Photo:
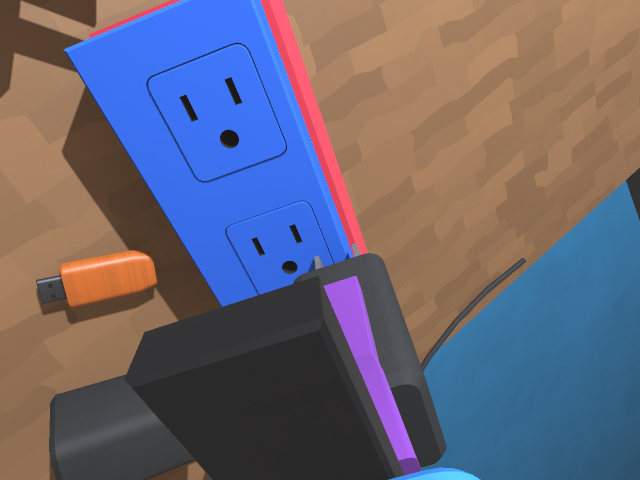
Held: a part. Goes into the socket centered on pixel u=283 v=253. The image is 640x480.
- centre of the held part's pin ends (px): (342, 269)
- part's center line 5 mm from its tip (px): (344, 277)
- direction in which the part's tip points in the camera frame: [-0.07, -0.52, 0.85]
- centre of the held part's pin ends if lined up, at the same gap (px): (283, 253)
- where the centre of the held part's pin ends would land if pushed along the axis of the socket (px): (342, 269)
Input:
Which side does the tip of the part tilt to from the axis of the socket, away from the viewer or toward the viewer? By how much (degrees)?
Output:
0 degrees
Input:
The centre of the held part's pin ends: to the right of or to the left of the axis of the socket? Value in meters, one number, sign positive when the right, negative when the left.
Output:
+0.0189
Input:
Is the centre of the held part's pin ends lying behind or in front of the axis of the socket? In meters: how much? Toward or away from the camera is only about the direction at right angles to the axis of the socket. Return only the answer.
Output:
behind, 0.0083 m
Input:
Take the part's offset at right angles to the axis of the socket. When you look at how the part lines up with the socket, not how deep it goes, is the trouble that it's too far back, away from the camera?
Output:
Yes
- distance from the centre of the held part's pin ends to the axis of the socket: 0.0206 m
